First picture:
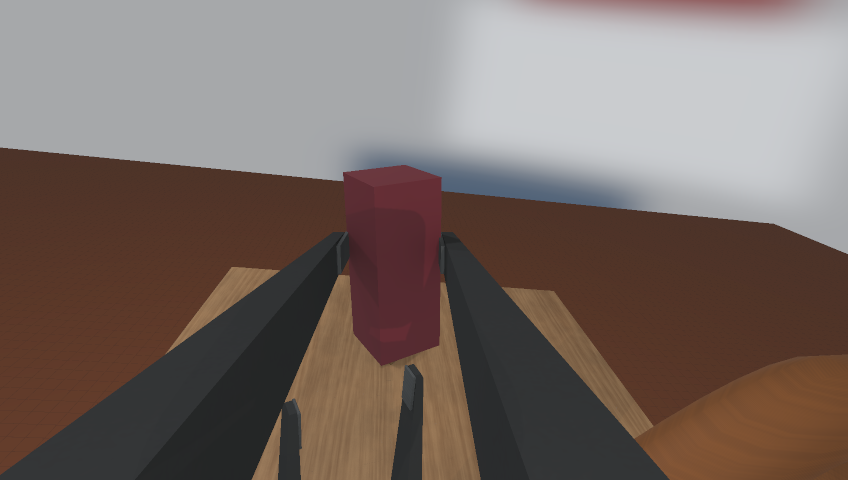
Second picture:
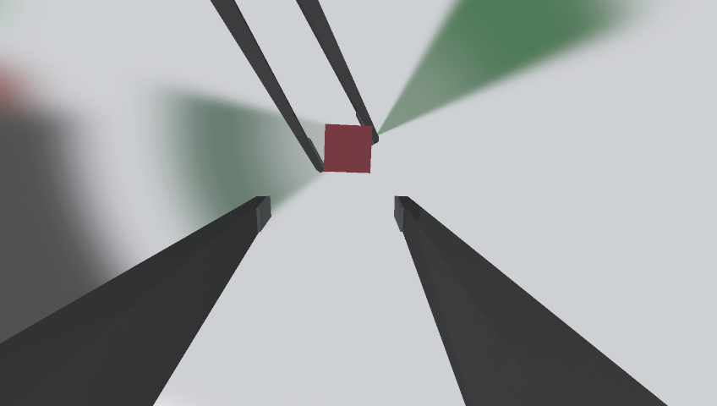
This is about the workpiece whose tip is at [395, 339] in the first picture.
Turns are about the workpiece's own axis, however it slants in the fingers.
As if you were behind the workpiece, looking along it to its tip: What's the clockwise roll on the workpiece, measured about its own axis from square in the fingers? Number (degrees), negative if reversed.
-30
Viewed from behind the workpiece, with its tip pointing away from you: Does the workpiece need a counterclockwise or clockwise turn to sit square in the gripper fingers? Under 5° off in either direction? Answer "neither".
Clockwise
